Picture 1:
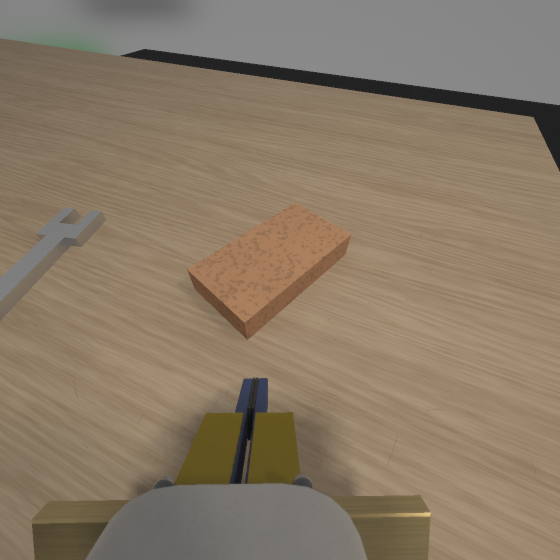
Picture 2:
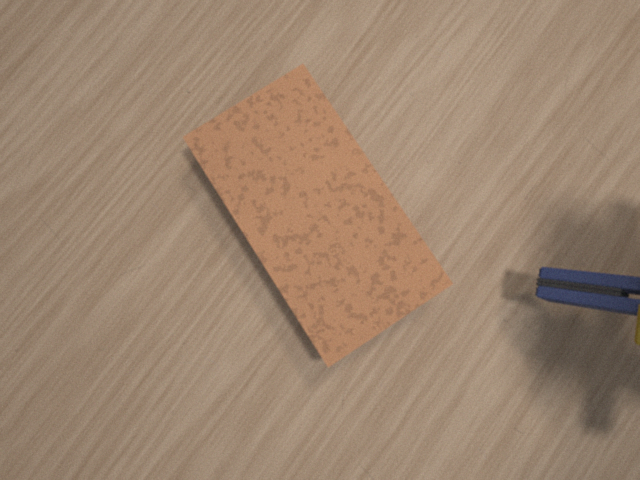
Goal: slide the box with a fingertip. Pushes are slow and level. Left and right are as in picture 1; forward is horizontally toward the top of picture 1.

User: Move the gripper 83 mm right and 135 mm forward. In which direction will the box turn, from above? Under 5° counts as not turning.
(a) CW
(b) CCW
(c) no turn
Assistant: c
